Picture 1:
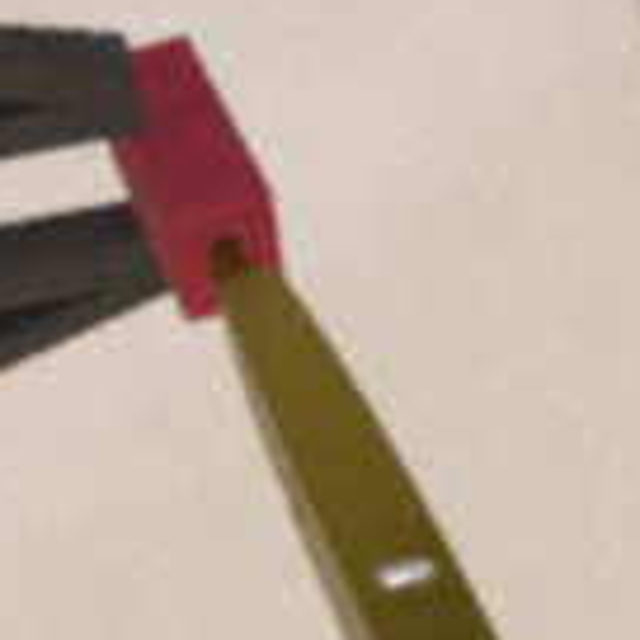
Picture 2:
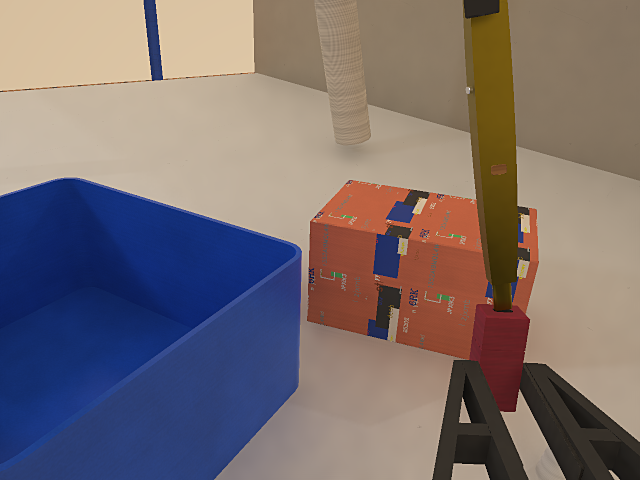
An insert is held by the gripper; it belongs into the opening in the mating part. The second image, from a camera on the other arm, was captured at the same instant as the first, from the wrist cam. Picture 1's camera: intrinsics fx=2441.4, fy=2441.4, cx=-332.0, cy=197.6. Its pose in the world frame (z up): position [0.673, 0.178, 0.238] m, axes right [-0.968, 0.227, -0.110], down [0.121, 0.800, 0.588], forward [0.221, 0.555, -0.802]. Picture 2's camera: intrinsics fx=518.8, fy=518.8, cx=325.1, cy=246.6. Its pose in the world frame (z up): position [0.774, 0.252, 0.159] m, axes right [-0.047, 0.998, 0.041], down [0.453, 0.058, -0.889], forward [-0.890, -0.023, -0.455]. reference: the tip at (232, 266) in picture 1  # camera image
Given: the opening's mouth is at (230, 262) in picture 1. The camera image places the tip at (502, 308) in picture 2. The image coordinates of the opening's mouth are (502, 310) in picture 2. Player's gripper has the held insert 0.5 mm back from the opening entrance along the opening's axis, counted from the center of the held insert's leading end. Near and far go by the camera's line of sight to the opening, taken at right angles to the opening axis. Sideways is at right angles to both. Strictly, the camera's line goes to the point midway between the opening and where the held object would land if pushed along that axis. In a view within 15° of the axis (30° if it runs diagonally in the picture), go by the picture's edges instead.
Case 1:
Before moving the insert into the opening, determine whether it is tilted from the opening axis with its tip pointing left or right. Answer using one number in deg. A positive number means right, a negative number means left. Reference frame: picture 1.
0

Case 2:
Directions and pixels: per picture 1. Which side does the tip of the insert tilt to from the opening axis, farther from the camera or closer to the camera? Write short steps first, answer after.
If it were straight, the insert would be seen about 39° from end-on
It's seen about 27° from end-on
Its back end leans 39 - 27 = 12° closer to the camera, so its tip points farther from the camera
Final answer: farther

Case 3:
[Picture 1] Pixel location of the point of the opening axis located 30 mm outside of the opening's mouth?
(365, 533)

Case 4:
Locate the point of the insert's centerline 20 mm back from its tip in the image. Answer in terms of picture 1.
(295, 392)

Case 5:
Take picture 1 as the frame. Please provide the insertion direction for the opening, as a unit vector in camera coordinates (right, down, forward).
[-0.09, -0.55, 0.83]

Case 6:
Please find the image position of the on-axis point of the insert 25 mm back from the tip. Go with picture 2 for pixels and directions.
(496, 202)

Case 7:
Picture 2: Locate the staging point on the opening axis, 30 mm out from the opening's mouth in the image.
(521, 179)

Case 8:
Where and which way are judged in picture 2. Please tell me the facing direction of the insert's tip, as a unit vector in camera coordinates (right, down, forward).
[0.16, 0.94, 0.30]

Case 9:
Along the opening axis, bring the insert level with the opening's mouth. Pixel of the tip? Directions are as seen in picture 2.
(502, 310)

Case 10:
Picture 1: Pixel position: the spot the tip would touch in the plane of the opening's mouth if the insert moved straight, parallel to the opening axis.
(230, 262)
